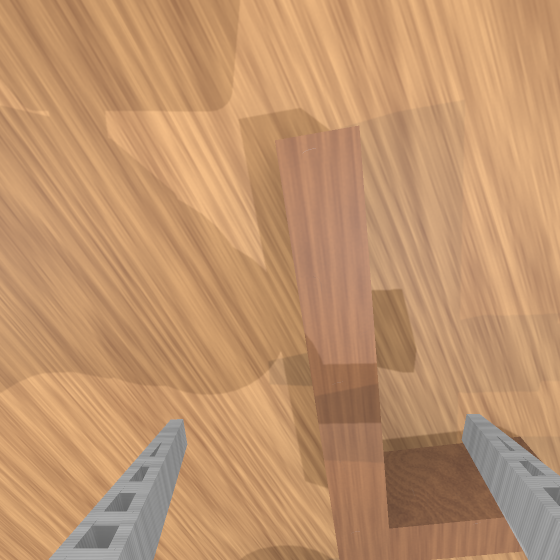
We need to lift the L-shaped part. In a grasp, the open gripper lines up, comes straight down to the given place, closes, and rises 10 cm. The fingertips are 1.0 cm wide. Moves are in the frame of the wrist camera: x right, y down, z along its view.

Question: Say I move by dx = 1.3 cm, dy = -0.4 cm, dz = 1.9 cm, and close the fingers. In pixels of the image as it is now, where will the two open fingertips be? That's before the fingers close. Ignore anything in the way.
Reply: [236, 398] and [471, 394]

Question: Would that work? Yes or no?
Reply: Yes

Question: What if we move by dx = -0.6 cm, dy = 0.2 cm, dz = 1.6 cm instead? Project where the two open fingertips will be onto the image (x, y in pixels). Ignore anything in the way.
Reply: [181, 417] and [422, 413]

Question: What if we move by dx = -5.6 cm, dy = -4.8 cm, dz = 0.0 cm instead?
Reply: [9, 280] and [284, 273]
